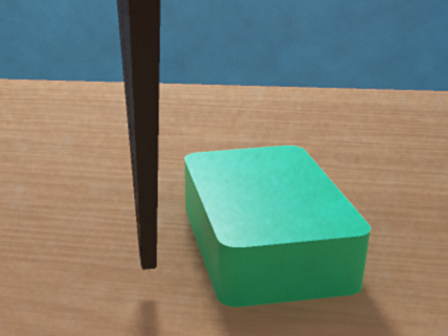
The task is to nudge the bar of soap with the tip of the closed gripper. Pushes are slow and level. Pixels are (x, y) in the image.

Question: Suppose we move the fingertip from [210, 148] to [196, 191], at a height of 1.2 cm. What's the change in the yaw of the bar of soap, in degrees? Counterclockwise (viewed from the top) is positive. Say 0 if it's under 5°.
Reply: 16
